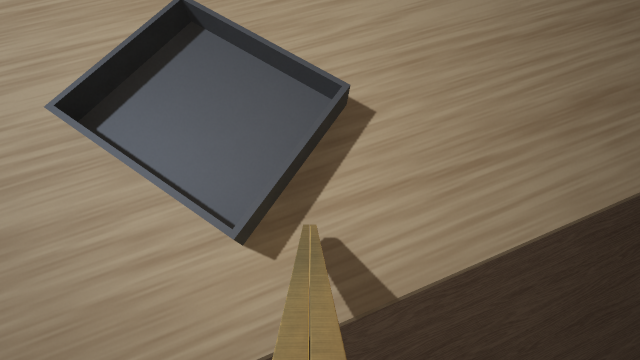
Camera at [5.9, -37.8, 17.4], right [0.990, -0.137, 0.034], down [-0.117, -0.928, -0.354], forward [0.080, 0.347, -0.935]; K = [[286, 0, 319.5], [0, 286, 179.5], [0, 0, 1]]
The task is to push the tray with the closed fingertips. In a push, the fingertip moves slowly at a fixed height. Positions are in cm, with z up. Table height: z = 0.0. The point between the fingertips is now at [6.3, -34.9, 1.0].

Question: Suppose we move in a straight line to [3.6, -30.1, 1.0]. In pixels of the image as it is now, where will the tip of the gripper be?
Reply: [256, 162]

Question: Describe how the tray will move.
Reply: It slides along with almost no turn.
